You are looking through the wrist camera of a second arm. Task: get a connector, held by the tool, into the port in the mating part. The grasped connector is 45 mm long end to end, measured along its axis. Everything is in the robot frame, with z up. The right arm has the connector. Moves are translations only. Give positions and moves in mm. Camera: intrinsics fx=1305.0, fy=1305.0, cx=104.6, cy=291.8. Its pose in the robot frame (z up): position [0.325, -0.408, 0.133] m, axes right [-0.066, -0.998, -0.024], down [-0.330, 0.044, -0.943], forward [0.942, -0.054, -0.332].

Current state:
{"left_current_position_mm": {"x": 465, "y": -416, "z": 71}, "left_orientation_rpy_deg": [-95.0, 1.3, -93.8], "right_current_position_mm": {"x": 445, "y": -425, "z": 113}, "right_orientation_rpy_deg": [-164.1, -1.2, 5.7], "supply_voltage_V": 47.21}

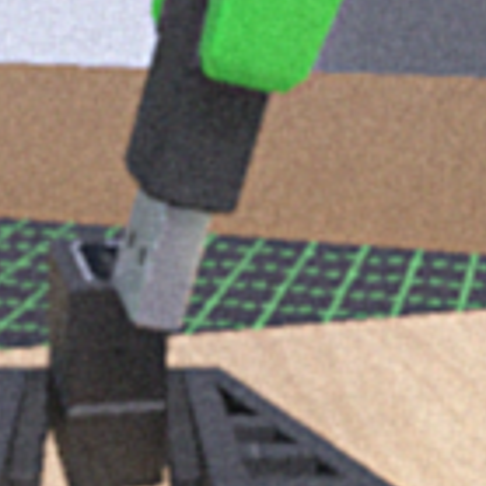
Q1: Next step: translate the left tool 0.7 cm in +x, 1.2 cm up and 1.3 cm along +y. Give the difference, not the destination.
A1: {"x": 7, "y": 13, "z": 12}
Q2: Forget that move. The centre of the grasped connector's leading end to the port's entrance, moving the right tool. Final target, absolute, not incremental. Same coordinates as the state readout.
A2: {"x": 461, "y": -422, "z": 112}
